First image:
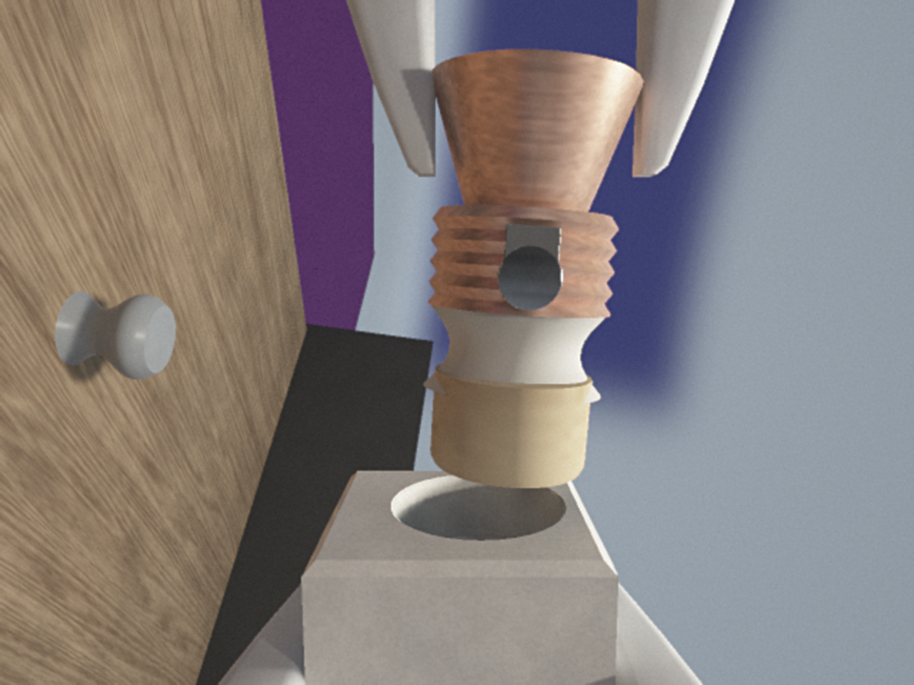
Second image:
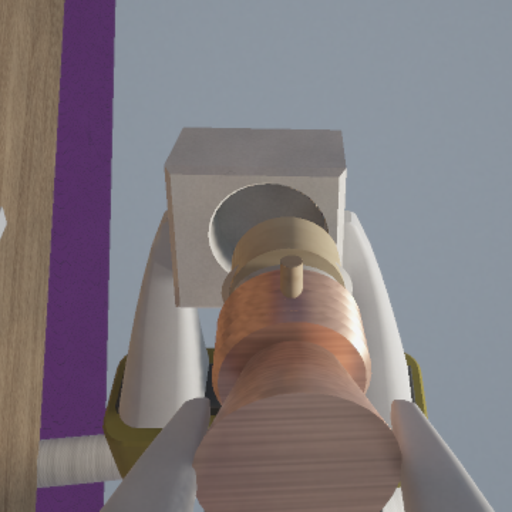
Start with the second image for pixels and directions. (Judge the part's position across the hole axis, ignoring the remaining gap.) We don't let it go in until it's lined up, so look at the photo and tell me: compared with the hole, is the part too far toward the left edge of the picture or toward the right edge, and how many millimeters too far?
Toward the right edge, 5.0 mm
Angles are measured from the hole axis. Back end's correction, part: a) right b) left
b
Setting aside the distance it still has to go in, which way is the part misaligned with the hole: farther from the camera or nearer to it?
Farther
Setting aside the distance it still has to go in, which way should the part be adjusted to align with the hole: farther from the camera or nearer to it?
Nearer
